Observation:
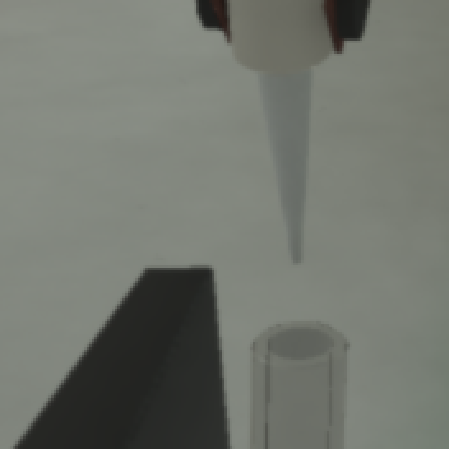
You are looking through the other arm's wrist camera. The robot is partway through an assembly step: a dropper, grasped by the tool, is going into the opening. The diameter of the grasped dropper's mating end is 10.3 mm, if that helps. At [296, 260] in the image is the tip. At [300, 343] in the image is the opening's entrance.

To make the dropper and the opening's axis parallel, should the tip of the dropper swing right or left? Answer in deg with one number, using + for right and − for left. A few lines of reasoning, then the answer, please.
Tip at [296, 260]
50 mm back along its center line: [281, 30]
If it were straight, that would be at [302, 2]
The difference has a component of 19.7 px left
At about 5.9 px/mm, that's 19.7 / 5.9 = 3.3 mm
Its rear end leans asin(3.3 / 50) = 4° that way, so its tip points right
Answer: -4
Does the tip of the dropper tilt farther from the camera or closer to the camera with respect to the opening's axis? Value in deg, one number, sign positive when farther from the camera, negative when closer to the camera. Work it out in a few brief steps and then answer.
If it were straight, the dropper would be seen about 64° from end-on
It's seen about 50° from end-on
Its rear end leans 64 - 50 = 14° closer to the camera, so its tip points farther from the camera
Answer: 14
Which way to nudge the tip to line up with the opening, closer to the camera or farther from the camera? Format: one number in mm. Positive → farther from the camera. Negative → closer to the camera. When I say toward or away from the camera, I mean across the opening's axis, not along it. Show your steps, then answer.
Tip at [296, 260], opening at [300, 343]
Gap along the axis ≈ 8.9 mm
Pushed straight in, it lands at [295, 303]
Its miss has a component of 39.5 px farther from the camera
Scale that way ≈ 2.64 px/mm
Offset = 39.5 / 2.64 = 15.0 mm
Answer: -15.0
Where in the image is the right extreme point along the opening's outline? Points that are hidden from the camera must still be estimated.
[332, 342]
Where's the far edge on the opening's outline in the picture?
[300, 327]
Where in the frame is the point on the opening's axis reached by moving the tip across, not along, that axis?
[301, 297]
